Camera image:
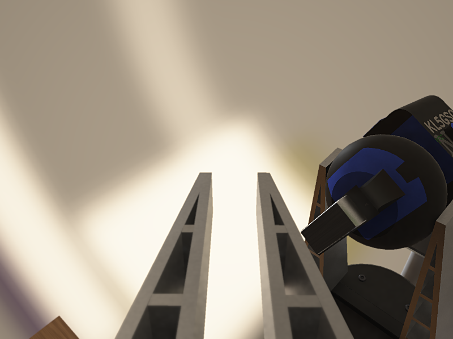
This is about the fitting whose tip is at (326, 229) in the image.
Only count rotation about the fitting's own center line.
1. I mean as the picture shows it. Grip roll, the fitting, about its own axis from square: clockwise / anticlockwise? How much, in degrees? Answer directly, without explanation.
Clockwise, 29.2°
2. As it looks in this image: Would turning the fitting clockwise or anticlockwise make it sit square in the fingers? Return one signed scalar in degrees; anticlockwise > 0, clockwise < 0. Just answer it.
29.2
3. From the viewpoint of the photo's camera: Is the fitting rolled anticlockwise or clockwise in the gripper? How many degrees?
Clockwise, 29.2°
